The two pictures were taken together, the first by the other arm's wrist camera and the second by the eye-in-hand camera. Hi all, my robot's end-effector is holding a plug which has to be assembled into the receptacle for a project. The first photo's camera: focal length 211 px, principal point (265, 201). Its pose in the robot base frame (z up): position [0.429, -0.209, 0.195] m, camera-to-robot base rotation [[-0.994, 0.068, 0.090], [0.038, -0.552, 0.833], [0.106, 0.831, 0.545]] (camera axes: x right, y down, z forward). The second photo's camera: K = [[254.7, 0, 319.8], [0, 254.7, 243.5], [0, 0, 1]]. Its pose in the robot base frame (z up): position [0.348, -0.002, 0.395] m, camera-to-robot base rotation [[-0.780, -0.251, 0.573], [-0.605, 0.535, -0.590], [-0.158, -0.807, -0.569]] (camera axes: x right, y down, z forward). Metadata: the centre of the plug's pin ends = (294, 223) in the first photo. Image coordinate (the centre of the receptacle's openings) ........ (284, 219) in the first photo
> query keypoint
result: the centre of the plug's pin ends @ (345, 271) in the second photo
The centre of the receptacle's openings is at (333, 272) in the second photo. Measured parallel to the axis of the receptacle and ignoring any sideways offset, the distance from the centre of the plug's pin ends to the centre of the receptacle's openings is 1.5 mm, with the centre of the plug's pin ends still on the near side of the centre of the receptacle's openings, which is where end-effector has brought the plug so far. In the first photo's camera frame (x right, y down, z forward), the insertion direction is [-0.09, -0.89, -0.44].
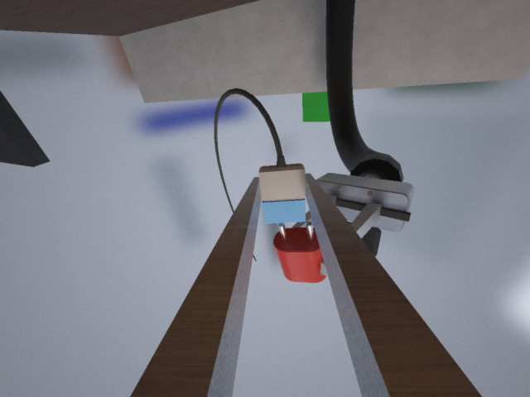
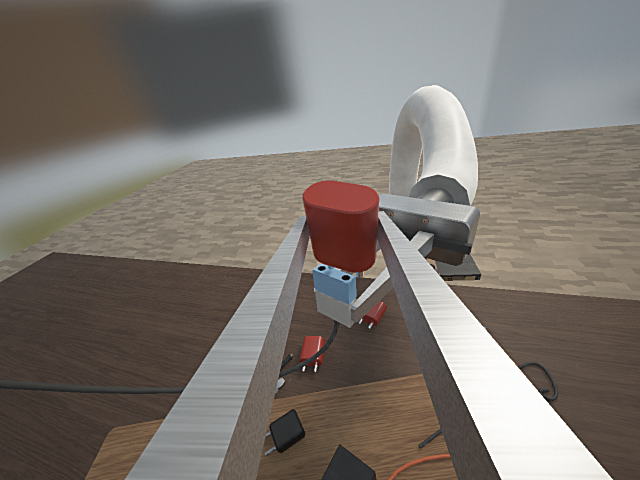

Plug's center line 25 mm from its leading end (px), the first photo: (299, 246)
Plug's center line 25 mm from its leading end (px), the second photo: (343, 242)
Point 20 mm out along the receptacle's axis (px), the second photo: (331, 245)
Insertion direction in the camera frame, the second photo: [0.09, 0.87, 0.49]
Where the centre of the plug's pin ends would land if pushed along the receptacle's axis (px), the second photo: (345, 273)
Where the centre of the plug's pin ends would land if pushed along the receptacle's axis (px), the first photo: (294, 221)
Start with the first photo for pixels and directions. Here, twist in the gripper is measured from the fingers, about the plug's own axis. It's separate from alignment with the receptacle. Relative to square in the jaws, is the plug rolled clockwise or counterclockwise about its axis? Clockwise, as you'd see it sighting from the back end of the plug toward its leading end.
Clockwise
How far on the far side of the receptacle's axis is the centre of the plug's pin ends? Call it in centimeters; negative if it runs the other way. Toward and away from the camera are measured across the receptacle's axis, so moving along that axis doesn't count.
-0.34
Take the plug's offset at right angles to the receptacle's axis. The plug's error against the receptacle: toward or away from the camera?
Toward
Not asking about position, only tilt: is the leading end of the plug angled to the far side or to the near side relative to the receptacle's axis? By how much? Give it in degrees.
13° to the near side
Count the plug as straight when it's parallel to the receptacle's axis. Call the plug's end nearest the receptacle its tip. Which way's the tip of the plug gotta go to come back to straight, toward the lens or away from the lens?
Away
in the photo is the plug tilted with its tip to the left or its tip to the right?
left
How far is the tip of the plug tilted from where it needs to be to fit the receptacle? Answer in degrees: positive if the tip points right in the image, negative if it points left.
-7°
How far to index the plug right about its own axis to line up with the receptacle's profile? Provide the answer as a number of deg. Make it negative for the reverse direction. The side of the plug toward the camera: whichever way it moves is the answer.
+10
